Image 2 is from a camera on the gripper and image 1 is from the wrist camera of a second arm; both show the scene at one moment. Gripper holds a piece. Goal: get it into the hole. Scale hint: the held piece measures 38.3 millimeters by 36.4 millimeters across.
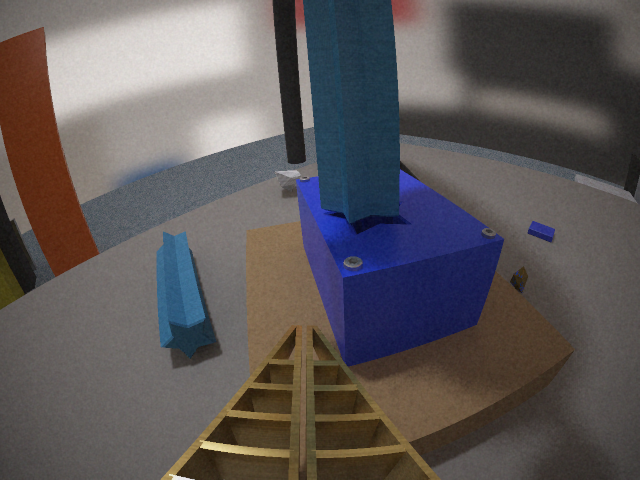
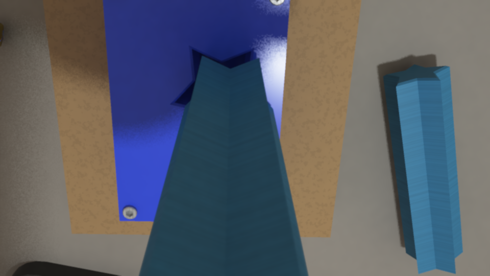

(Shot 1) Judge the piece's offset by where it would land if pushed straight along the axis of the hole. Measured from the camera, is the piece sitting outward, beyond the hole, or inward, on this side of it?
Inward

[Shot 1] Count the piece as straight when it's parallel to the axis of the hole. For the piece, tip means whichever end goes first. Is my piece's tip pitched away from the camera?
No.

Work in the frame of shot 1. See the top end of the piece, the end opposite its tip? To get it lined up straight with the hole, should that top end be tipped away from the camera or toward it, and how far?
Toward the camera, 3 degrees.

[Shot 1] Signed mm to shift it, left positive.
-3.8 mm

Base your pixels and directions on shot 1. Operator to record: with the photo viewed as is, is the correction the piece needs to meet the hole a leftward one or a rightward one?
Rightward

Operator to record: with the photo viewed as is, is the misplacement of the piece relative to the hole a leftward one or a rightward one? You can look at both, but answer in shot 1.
Leftward
